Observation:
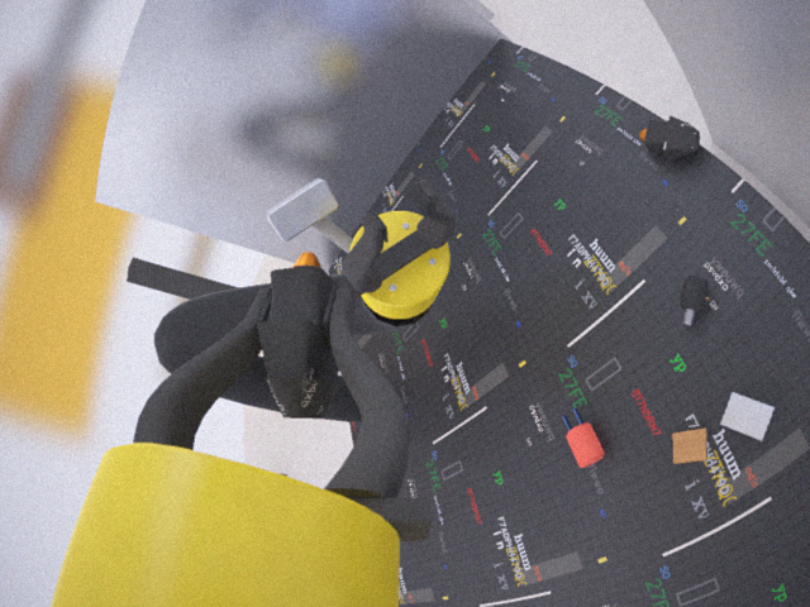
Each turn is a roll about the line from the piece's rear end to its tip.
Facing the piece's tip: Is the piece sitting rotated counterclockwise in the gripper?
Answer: No
